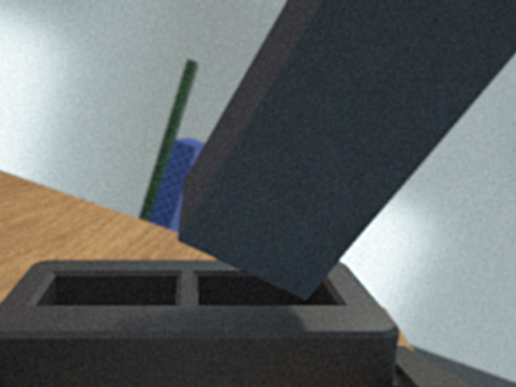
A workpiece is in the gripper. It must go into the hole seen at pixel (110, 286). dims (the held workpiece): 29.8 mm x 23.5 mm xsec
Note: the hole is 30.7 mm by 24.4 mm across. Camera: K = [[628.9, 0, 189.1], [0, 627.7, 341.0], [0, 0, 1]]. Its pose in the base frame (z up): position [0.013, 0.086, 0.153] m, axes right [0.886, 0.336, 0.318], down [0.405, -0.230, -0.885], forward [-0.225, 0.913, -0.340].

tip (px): (241,239)
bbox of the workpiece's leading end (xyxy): [178, 184, 302, 298]
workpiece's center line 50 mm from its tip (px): (398,15)
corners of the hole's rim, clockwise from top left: (54,271), (177,271), (175,304), (32,304)
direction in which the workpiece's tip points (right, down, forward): [-0.46, 0.64, 0.62]
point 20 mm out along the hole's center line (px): (106,200)
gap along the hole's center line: 13.0 mm
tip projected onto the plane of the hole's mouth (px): (239,297)

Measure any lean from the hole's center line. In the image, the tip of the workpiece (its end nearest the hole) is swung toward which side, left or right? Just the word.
left

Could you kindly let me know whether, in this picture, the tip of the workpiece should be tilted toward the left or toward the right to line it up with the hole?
The tip should be tilted toward the right.

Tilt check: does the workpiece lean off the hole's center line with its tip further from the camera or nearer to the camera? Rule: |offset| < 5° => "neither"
further

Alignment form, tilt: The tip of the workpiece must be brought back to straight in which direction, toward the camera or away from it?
The tip must be brought back 22° toward the camera.

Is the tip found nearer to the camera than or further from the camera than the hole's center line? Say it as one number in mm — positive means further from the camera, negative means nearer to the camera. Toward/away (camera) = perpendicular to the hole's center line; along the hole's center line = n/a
-8.8

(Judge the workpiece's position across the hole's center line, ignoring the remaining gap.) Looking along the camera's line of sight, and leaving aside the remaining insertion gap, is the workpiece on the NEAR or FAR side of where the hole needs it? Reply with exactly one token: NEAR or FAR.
NEAR

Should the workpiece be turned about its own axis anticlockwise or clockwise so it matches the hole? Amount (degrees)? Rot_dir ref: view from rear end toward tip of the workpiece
clockwise, 2°

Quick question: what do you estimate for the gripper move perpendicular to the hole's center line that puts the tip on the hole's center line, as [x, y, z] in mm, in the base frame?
[-29.1, -2.5, -9.1]

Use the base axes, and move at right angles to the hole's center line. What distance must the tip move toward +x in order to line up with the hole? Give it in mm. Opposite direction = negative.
-29.1
